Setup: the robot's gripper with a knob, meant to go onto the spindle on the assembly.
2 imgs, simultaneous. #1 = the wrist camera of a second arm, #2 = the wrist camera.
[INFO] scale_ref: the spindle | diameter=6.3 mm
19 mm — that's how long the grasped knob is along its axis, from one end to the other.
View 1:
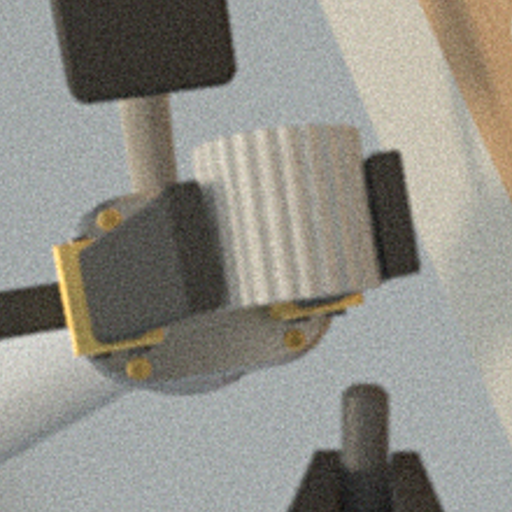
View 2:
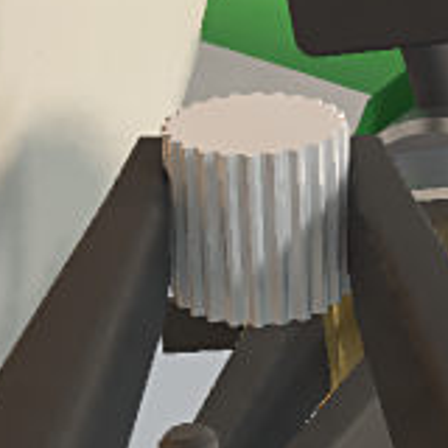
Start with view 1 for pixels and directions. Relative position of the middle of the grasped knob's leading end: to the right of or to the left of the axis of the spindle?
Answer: left
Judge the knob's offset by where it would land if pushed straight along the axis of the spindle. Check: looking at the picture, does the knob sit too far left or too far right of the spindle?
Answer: Too far left
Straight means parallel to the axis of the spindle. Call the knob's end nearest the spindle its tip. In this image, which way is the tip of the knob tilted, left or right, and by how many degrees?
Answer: Right, 8 degrees
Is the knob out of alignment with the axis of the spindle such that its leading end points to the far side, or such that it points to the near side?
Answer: near side
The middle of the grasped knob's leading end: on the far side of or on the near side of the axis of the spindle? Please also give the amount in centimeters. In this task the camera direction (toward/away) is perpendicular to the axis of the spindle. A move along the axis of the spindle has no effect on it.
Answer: near side, 0.9 cm
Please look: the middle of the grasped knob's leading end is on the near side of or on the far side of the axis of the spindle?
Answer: near side
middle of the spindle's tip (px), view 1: (365, 385)
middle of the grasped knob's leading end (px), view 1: (299, 298)
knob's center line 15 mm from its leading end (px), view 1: (280, 172)
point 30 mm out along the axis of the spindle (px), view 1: (363, 147)
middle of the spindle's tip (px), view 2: (185, 430)
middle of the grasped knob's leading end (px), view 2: (261, 283)
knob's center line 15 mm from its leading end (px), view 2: (255, 154)
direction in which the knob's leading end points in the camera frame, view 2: [0.04, 0.96, 0.27]
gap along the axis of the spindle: 1.2 cm
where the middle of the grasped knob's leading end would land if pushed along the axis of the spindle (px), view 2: (276, 390)
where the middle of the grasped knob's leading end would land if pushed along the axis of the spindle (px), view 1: (301, 401)
